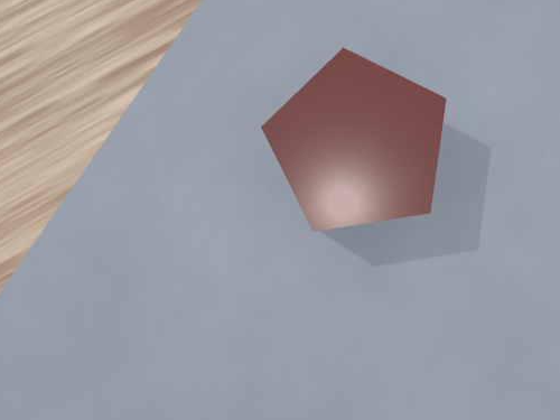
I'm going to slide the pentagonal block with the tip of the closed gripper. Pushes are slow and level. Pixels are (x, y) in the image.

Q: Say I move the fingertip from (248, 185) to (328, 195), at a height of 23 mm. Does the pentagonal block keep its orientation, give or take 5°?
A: No.
